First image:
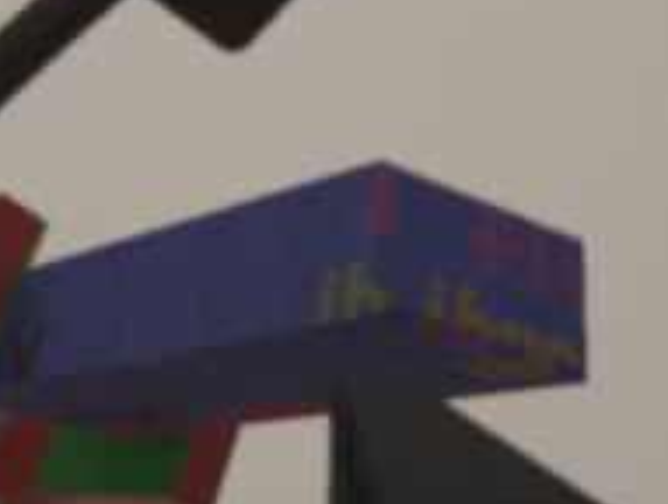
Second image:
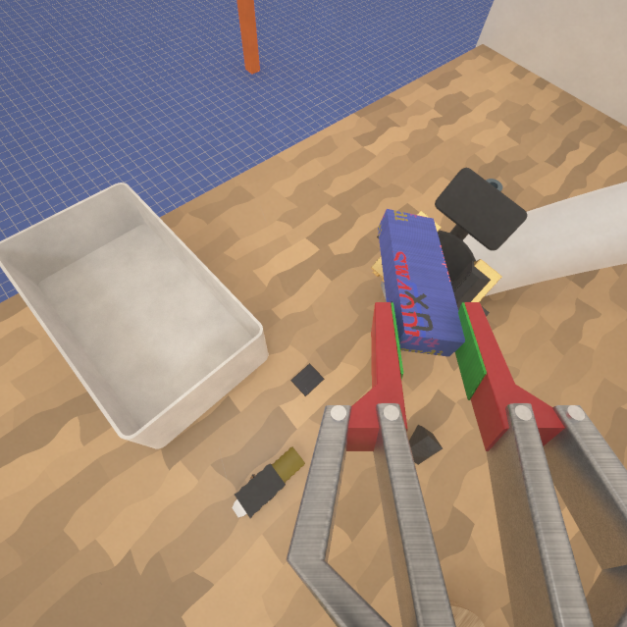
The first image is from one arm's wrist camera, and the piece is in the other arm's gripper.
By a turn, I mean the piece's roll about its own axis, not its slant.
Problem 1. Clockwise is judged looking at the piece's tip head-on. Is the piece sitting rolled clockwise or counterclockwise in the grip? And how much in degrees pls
counterclockwise, 14.2 degrees
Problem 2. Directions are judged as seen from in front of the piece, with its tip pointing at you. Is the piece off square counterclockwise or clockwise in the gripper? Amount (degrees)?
counterclockwise, 14.2 degrees
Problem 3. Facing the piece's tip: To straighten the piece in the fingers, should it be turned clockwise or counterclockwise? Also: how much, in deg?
clockwise, 14.2 degrees
